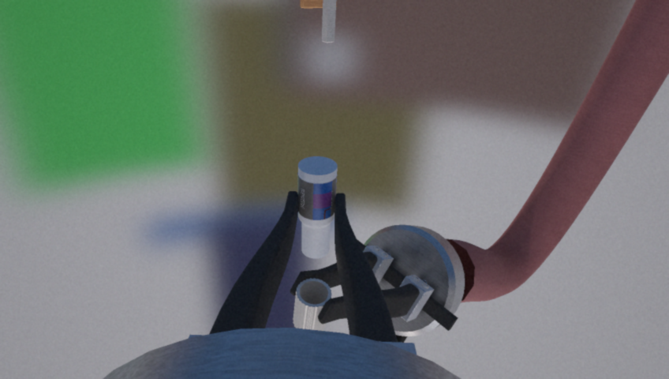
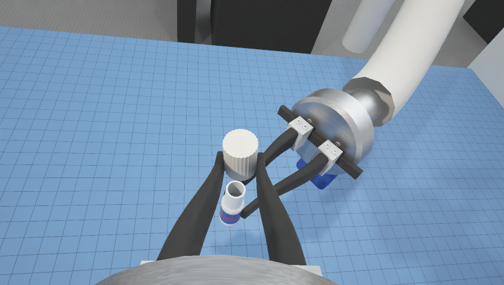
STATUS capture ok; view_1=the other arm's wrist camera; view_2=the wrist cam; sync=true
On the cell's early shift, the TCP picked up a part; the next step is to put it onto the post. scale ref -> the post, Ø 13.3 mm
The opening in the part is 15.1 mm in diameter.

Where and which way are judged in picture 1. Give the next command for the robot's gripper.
Tilt the part's tail end 4° right and 5° to the near side, pivoting on its leading end. Then slide it straight on.

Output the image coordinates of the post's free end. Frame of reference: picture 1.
(315, 249)

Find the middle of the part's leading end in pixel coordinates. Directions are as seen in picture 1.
(314, 292)

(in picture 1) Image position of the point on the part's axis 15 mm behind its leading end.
(311, 310)

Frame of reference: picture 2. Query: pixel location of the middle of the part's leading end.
(240, 167)

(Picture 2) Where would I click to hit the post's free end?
(235, 189)

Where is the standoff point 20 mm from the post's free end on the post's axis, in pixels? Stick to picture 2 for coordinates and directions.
(239, 174)

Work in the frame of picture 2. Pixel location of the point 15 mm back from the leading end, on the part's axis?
(240, 153)

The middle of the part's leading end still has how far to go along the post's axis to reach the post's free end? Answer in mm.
29.3 mm

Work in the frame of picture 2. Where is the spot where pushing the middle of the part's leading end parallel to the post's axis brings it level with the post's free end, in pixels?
(235, 189)

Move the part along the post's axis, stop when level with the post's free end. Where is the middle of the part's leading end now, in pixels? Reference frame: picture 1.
(315, 249)
